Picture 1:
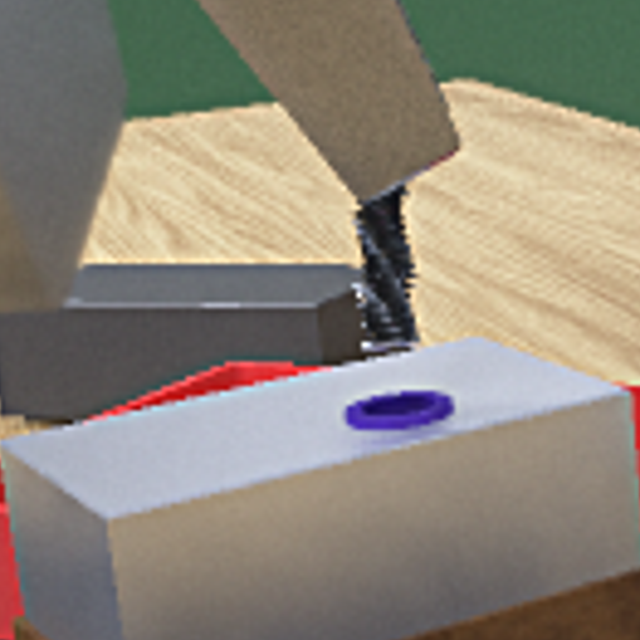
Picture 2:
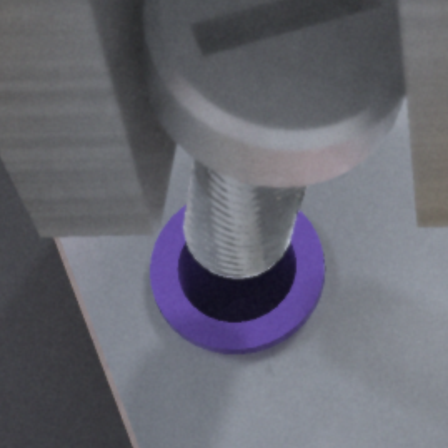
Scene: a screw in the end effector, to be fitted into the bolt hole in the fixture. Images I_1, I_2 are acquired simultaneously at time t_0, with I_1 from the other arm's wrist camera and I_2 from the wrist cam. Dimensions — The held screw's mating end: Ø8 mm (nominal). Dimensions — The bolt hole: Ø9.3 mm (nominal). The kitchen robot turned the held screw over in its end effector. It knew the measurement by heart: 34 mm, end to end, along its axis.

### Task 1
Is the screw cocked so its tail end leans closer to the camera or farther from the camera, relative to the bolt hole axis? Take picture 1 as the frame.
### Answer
farther

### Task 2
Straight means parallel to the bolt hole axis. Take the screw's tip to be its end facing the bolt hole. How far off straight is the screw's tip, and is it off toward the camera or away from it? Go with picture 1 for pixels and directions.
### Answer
10°, toward the camera

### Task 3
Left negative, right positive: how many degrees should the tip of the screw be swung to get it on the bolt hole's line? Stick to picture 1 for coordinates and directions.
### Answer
2°

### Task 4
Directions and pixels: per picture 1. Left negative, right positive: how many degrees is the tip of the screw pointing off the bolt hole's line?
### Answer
-2°

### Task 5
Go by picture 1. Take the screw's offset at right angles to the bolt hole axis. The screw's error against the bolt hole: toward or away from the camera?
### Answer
Away

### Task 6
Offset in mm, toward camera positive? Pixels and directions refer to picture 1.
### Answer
-1 mm

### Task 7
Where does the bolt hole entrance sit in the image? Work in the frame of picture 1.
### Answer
(398, 405)

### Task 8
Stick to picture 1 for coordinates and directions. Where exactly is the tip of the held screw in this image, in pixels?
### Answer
(392, 345)

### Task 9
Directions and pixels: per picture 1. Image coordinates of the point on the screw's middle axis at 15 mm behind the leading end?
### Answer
(382, 226)

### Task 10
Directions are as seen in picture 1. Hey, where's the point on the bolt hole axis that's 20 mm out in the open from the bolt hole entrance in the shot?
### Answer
(381, 251)

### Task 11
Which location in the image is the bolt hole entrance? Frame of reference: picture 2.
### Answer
(237, 266)

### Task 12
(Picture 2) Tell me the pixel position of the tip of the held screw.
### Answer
(236, 229)

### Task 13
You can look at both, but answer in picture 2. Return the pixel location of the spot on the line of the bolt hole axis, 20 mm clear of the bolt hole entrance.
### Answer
(209, 159)

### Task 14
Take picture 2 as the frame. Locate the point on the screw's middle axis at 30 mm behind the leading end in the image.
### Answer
(280, 47)

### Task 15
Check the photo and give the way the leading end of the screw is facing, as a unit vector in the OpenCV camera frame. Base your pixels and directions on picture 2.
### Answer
[-0.24, 0.34, 0.91]

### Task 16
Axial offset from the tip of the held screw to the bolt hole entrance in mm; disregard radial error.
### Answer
8 mm

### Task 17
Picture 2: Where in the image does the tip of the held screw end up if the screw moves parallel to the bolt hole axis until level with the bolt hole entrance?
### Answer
(245, 266)

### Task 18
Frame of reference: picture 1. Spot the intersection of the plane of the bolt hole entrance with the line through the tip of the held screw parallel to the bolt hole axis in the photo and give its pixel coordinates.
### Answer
(398, 404)

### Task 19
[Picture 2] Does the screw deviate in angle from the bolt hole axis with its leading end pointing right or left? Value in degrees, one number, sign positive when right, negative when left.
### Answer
-9

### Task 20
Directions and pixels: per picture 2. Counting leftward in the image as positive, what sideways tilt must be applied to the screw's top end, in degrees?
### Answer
9°
